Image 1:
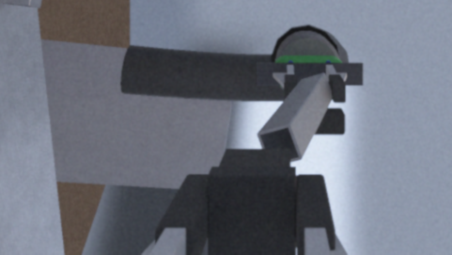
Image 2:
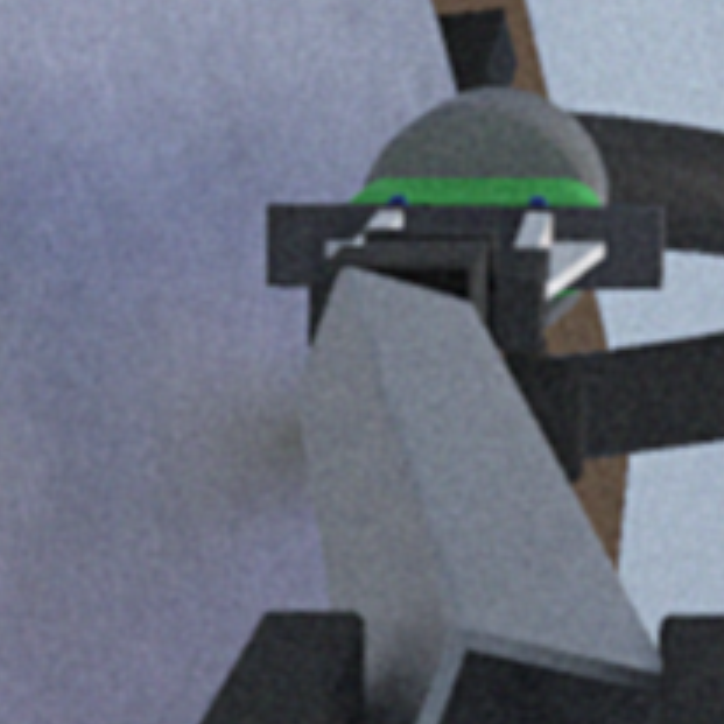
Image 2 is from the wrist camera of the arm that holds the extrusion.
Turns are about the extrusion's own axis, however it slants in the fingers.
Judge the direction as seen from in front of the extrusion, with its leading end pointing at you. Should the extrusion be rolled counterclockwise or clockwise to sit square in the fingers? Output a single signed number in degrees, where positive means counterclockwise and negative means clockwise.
-21
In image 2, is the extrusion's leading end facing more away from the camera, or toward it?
away
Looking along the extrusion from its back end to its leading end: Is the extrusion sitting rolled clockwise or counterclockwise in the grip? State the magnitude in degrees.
clockwise, 21°
